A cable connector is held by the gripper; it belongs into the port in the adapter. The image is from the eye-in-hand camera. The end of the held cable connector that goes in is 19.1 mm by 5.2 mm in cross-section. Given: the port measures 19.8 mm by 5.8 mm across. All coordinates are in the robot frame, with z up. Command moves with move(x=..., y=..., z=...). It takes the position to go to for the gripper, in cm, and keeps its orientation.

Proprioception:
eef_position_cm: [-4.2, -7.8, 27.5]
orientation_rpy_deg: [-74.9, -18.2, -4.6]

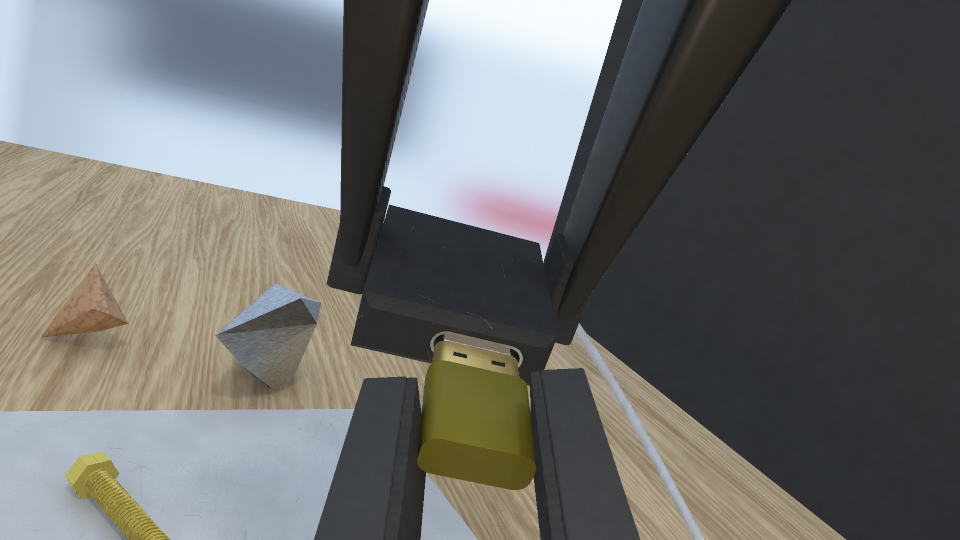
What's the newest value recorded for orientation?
[-74.9, -18.2, -4.6]

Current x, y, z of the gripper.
[-4.2, -7.8, 27.5]
